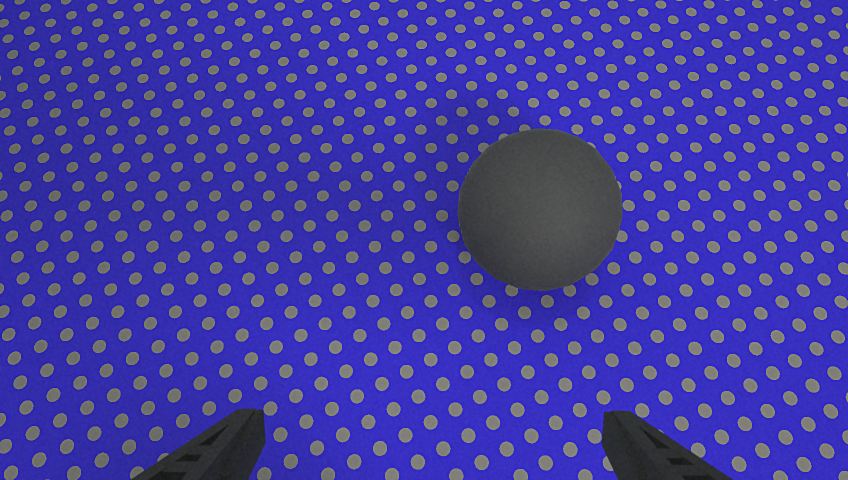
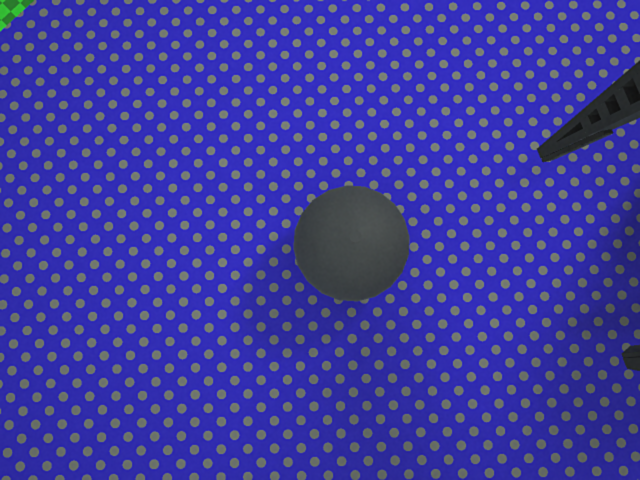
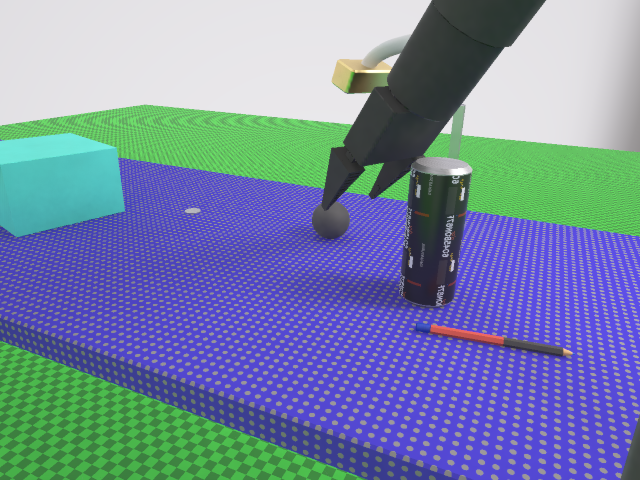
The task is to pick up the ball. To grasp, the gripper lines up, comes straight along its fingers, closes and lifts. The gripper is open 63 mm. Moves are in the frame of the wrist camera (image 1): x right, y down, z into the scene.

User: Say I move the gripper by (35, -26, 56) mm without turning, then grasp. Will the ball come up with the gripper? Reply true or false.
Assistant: false
